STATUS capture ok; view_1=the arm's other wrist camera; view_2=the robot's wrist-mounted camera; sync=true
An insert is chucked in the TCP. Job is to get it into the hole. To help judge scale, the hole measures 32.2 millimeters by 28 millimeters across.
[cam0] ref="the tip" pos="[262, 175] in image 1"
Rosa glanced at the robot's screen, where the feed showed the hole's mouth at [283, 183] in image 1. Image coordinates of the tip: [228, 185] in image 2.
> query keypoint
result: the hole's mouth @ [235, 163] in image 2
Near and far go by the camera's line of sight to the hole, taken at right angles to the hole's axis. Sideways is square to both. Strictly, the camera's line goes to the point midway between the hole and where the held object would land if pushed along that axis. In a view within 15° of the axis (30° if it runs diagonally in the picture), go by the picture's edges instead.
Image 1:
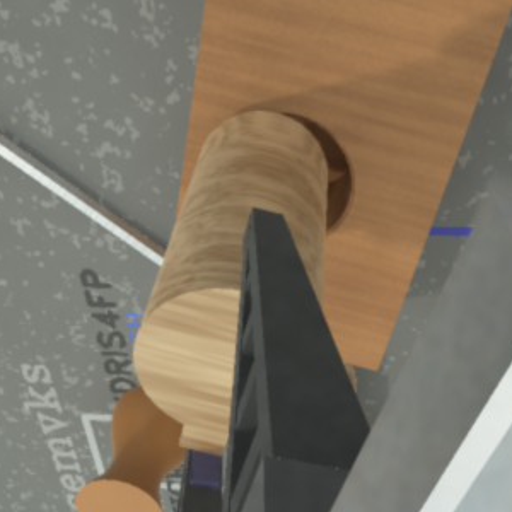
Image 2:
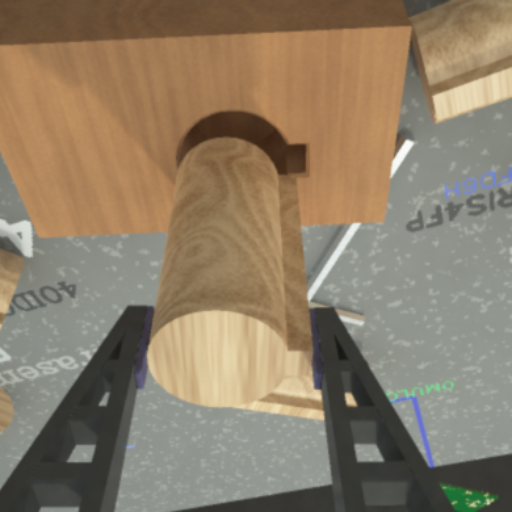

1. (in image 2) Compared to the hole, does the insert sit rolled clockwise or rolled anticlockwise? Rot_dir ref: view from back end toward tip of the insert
clockwise

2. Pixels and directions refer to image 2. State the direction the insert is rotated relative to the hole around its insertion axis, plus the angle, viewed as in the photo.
clockwise, 4°

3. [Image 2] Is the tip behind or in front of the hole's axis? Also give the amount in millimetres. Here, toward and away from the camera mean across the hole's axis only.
behind, 4.5 mm

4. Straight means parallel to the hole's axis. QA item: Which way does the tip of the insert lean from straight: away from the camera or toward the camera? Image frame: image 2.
The tip leans 6° away from the camera.

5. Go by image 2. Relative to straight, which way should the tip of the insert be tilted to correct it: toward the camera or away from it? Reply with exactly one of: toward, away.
toward

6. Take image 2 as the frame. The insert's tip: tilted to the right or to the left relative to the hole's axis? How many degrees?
right, 1°

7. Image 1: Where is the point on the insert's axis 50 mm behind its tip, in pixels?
[235, 317]

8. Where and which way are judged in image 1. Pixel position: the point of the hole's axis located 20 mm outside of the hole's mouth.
[266, 228]

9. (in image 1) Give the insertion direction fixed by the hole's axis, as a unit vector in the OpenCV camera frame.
[0.15, -0.61, 0.78]

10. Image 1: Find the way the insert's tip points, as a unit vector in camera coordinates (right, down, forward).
[0.05, -0.63, 0.77]

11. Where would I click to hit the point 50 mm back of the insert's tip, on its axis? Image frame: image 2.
[221, 318]

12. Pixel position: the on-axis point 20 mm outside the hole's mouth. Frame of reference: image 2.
[234, 214]

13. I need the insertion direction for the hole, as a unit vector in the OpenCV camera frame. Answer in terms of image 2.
[-0.03, -0.79, 0.61]

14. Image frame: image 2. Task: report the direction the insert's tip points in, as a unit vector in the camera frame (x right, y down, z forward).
[-0.03, -0.72, 0.69]

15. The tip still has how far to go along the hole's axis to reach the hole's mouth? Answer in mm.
3.1 mm

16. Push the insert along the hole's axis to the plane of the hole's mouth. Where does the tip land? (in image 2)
[228, 178]

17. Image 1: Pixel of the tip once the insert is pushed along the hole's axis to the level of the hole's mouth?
[265, 169]
